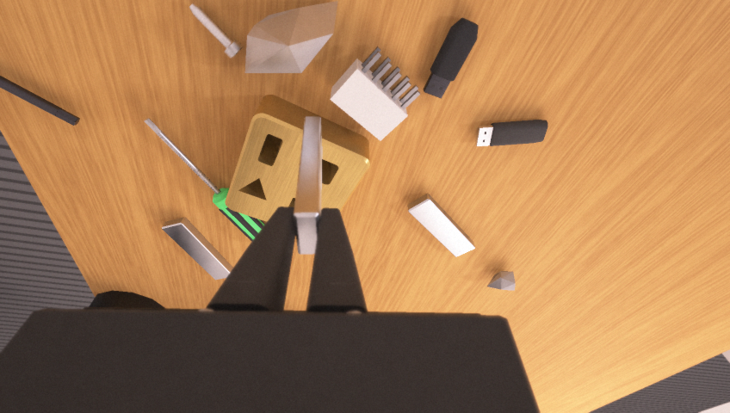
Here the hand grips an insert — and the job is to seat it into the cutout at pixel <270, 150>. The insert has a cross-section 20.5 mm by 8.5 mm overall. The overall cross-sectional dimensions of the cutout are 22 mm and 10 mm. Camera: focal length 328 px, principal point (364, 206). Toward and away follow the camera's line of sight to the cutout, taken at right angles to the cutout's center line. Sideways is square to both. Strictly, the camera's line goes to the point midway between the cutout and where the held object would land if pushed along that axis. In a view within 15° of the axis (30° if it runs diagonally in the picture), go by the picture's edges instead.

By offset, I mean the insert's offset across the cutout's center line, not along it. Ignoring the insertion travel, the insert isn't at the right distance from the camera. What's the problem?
It's too close to the camera.

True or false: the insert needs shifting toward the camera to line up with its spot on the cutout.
False

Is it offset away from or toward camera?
Toward

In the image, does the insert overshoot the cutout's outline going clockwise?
No.

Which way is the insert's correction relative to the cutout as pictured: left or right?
Left

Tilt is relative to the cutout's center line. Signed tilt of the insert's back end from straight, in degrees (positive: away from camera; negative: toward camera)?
-4.5°

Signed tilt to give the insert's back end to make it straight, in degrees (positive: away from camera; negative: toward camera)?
+4.5°

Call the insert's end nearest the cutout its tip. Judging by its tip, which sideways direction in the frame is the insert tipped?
Left

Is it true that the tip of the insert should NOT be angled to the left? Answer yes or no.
yes

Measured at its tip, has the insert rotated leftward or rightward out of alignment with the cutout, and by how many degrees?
Leftward, 3.1°
